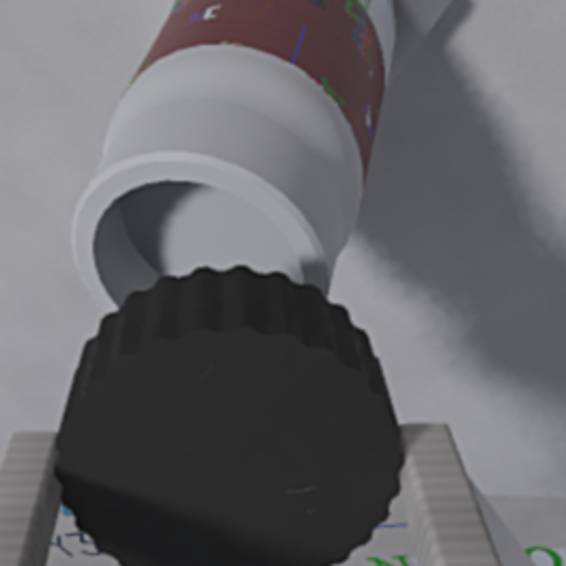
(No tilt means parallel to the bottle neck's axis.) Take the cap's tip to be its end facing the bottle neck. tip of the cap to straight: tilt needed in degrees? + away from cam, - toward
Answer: -18°
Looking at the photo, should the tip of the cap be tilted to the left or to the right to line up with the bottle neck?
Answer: To the right.
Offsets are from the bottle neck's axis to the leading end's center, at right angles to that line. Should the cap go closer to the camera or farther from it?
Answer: Closer
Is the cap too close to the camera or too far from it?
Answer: Too far
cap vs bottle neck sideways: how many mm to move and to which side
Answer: 11 mm, left
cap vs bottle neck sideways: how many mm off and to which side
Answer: 11 mm, right
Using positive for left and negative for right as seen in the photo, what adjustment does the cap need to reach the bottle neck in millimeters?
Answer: +11 mm
